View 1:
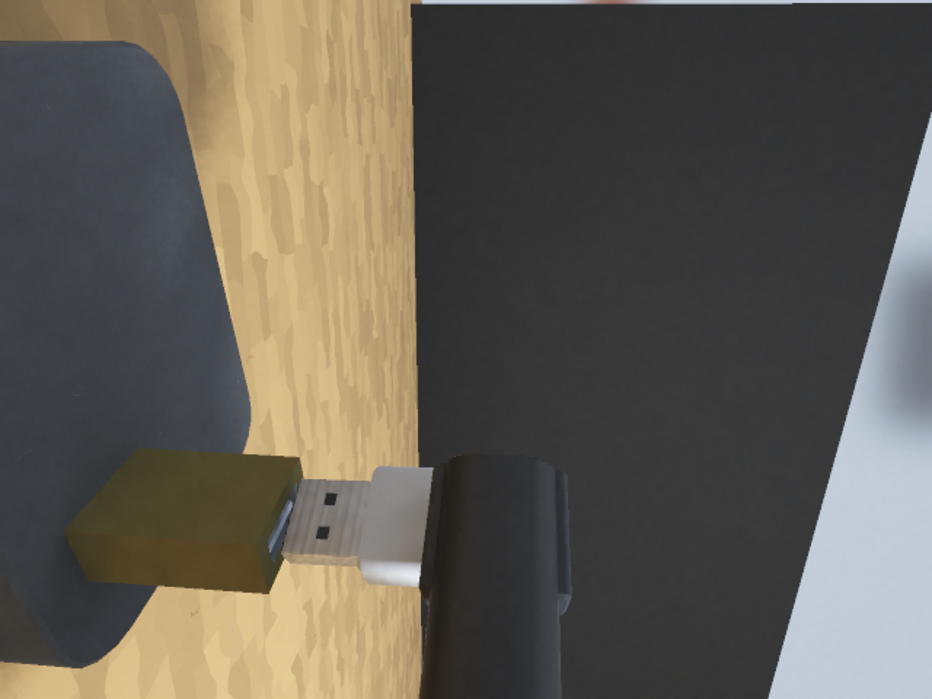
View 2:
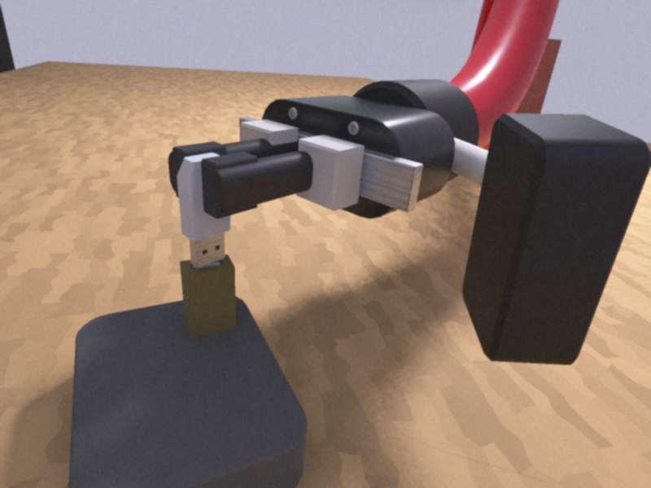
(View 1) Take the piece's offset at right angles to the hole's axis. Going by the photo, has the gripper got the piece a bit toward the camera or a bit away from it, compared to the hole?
A bit toward the camera, 0.9 mm.
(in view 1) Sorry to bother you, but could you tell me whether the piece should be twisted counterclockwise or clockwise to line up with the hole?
Clockwise
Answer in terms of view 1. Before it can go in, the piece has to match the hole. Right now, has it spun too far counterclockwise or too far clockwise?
counterclockwise
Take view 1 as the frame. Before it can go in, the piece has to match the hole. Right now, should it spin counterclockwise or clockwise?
clockwise
